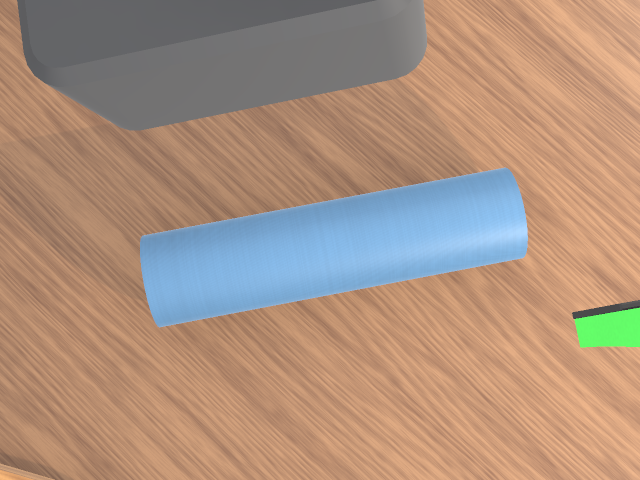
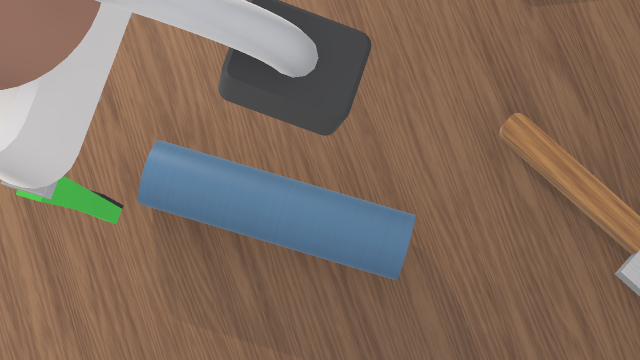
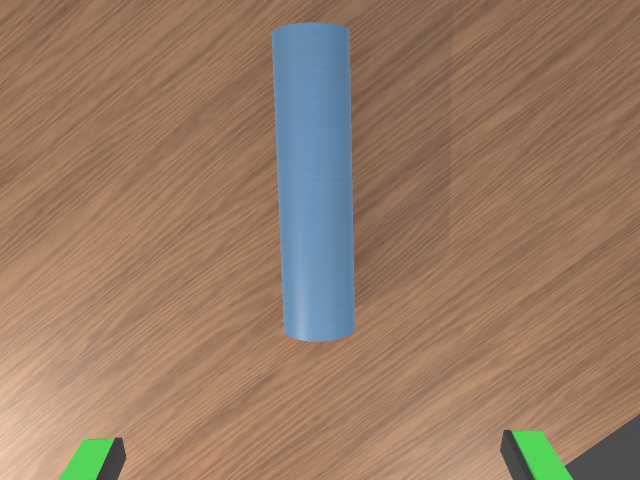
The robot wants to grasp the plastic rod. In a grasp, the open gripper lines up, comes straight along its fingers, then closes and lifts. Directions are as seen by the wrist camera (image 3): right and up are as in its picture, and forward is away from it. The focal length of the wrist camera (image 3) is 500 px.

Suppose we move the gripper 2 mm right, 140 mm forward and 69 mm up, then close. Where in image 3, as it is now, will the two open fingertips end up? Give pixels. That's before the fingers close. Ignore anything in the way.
(234, 200) and (407, 198)

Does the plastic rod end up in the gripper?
No
